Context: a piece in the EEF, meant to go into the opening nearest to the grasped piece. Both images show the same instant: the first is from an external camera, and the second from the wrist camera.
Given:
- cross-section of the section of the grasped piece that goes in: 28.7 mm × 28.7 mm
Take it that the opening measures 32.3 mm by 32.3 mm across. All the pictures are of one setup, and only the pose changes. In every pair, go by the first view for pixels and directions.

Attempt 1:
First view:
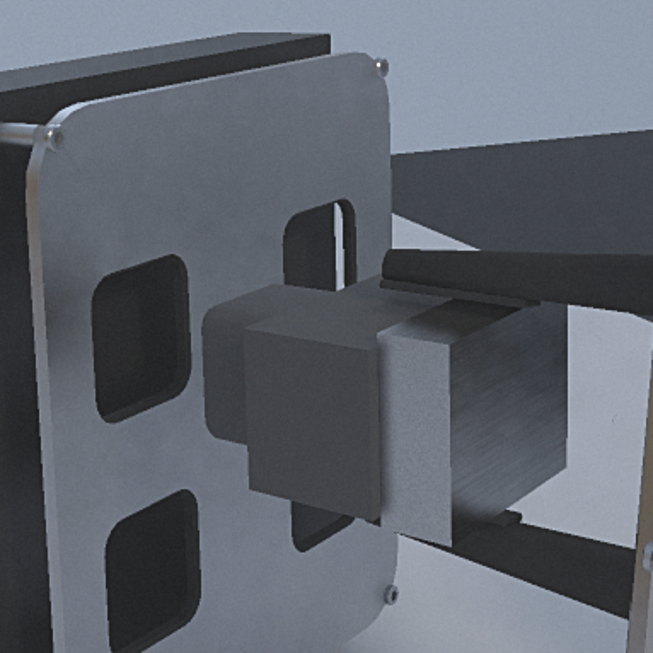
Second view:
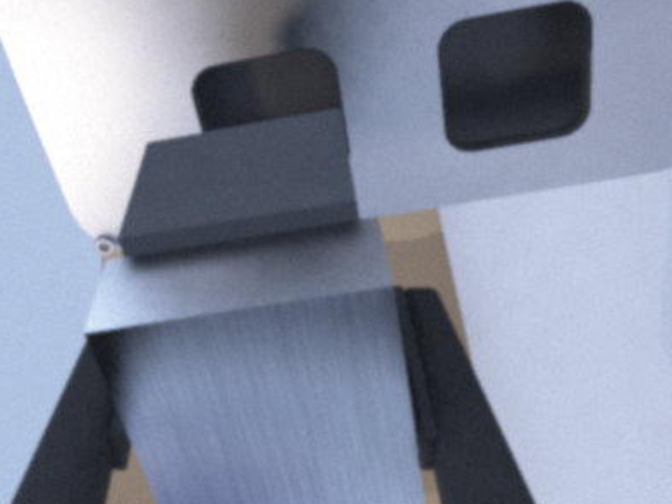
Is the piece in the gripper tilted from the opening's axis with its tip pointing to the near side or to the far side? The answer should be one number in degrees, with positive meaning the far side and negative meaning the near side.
+0.1
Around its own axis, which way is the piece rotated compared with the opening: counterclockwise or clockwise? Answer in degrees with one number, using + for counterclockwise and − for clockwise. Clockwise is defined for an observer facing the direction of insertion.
0.0
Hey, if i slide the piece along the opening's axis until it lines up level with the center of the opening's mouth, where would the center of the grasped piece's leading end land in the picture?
x=138, y=338

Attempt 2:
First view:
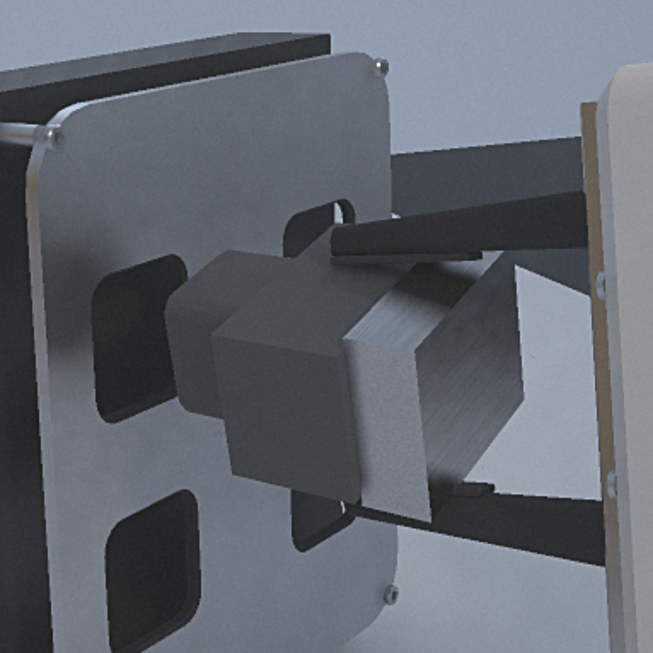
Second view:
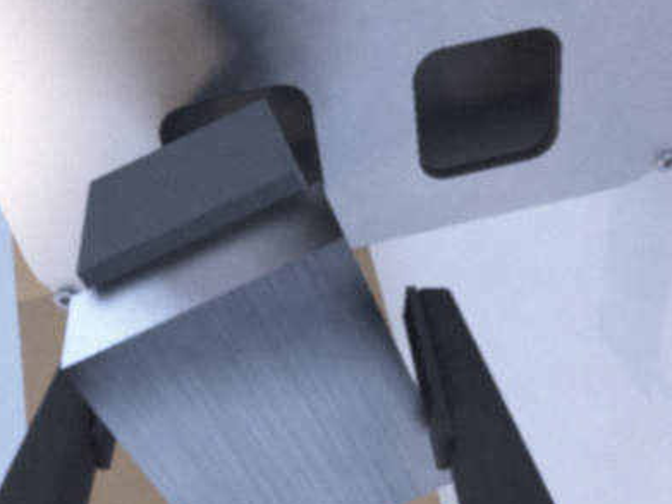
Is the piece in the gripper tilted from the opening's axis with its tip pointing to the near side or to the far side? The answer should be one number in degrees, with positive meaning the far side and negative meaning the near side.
-5.1
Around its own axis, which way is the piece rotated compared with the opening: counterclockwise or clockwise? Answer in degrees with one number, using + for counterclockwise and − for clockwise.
+13.2
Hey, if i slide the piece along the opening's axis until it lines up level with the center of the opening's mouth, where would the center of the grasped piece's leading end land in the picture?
x=144, y=318
